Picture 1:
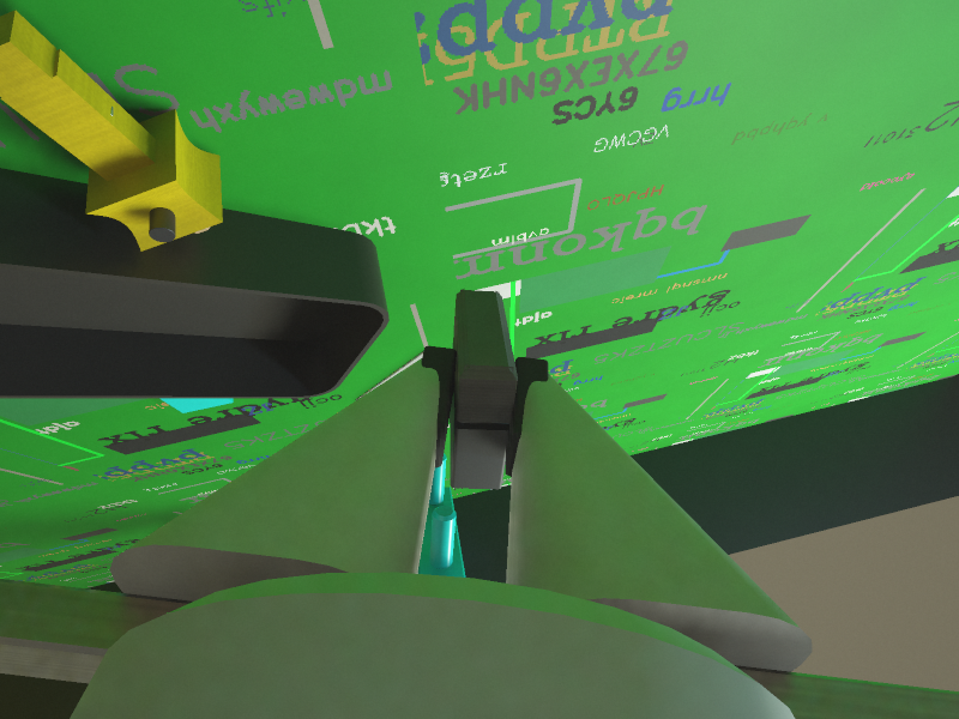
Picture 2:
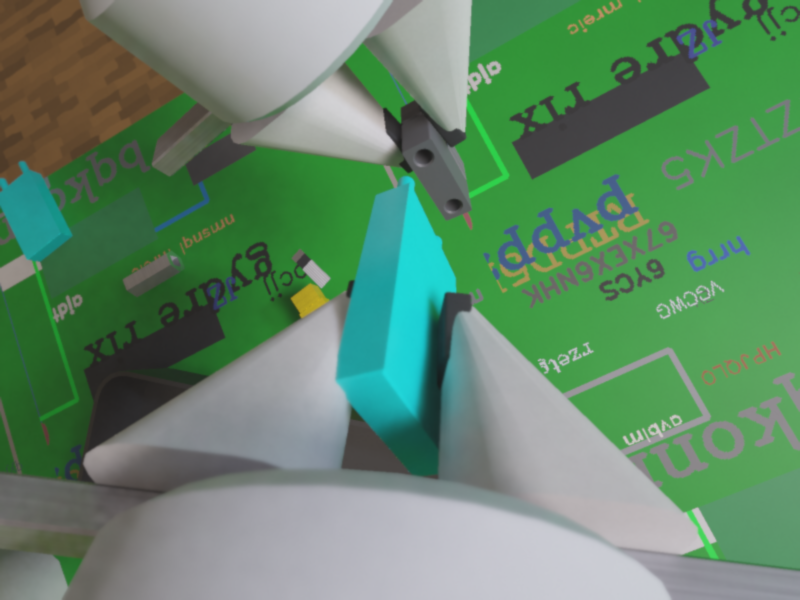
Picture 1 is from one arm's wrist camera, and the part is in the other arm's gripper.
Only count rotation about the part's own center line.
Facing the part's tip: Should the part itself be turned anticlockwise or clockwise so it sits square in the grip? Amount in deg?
30° anticlockwise

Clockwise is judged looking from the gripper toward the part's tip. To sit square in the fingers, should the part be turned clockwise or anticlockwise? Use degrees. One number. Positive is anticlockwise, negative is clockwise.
-30

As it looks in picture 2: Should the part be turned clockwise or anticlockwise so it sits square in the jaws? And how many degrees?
30° clockwise
